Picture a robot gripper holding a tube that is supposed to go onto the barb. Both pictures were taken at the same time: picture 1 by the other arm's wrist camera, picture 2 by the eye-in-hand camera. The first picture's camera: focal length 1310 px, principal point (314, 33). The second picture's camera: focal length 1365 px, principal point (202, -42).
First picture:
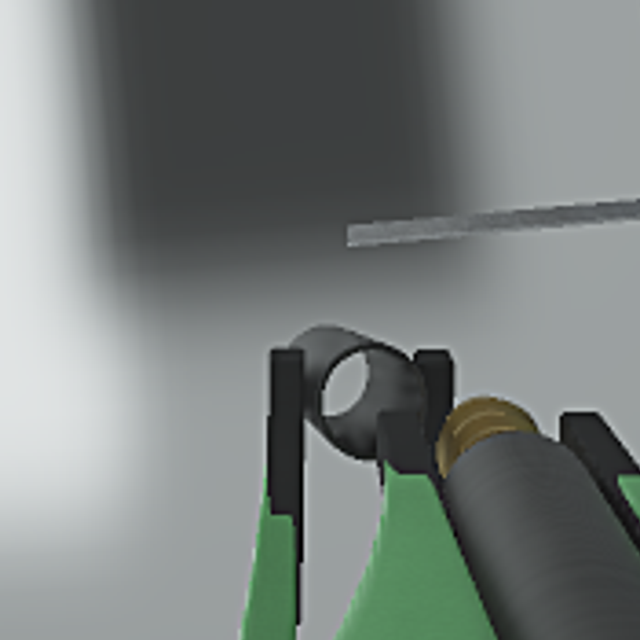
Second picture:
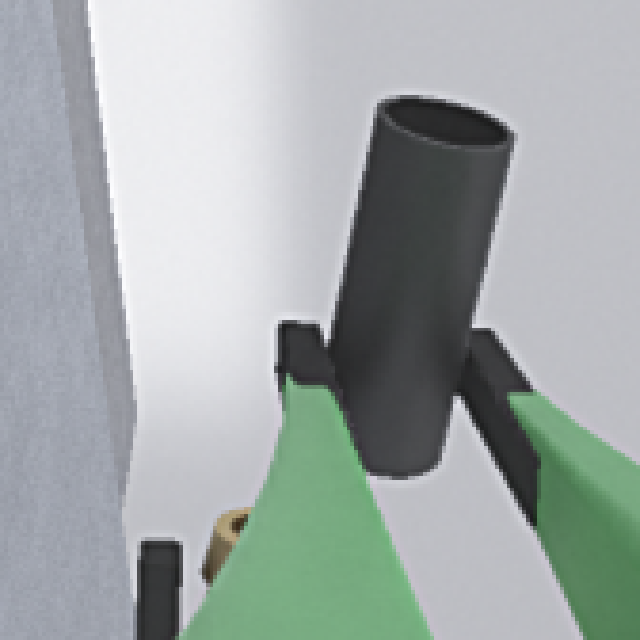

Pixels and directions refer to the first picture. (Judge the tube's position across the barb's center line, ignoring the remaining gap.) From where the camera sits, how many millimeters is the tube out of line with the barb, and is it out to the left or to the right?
14.2 mm, to the left
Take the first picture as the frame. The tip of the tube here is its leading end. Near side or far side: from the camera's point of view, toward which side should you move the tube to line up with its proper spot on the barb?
Far side
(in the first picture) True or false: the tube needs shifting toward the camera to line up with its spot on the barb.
False
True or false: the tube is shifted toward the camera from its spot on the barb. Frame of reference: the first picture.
True
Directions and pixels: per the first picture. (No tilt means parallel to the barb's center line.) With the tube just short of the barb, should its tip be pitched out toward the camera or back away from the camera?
Back away from the camera
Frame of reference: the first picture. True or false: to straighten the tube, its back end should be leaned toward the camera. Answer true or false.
true
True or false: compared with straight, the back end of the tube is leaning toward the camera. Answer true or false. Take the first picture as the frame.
false
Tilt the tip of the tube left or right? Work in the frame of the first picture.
Left
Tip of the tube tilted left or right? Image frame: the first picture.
Right
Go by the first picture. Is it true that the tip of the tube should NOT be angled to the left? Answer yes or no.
no
